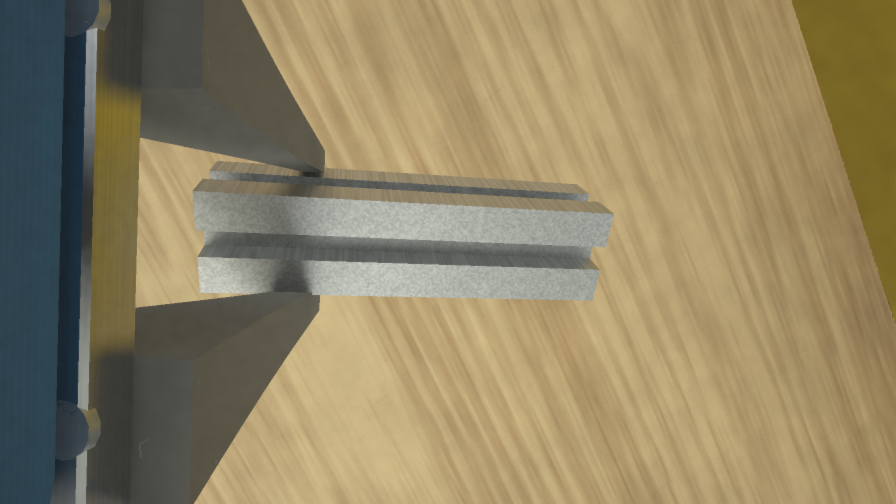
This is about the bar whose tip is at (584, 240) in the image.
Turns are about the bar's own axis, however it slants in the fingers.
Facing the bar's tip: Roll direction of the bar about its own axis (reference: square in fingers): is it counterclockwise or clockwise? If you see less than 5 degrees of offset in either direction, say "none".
counterclockwise
